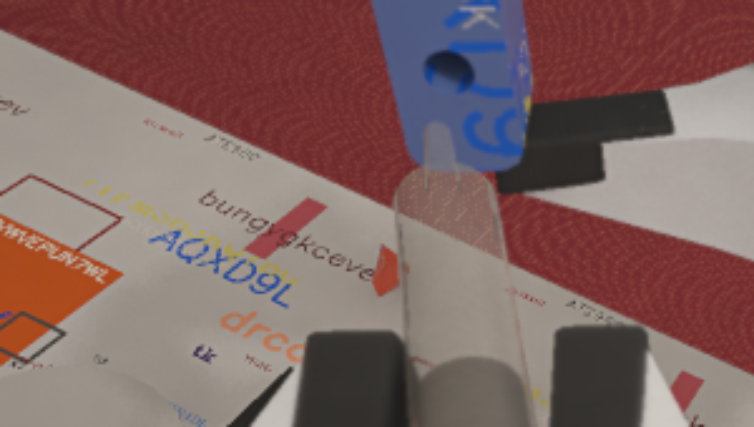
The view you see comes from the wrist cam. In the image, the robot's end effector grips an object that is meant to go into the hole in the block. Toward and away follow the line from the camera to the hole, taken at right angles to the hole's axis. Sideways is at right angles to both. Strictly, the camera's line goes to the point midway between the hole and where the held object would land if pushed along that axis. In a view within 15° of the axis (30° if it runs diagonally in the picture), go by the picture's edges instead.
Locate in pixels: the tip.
x=436, y=133

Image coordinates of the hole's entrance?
x=448, y=72

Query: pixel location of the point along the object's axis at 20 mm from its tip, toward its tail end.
x=448, y=229

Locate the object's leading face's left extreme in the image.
x=423, y=130

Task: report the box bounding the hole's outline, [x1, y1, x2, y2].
[422, 50, 474, 94]

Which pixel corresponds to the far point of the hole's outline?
x=443, y=93

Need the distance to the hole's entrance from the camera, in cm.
16.0 cm

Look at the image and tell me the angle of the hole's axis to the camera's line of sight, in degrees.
34

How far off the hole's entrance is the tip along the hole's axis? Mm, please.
7.9 mm

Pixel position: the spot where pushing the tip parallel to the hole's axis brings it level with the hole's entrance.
x=445, y=96

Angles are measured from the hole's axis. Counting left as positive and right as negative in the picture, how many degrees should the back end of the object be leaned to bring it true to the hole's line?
11°

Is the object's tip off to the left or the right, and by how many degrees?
The left, 11°

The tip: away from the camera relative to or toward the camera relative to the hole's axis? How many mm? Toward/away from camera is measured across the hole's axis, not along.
3.7 mm away

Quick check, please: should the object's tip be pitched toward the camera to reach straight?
Yes

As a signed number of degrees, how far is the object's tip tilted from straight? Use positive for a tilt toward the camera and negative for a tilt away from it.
-7°
